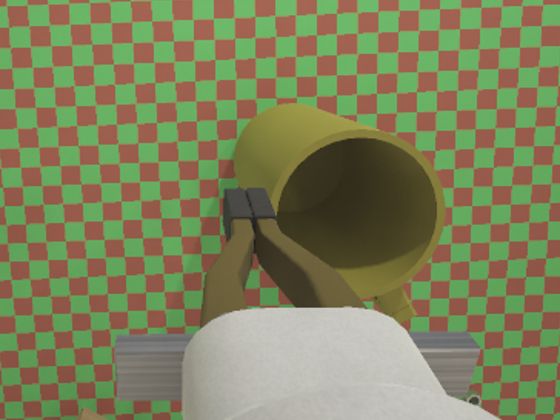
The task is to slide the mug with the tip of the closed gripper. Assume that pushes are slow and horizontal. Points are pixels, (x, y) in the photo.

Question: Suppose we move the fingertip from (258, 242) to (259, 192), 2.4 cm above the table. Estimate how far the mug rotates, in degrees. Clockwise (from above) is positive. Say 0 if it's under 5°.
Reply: 20

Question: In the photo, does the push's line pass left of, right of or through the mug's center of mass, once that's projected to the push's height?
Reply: Left of it

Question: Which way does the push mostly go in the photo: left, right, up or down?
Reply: up
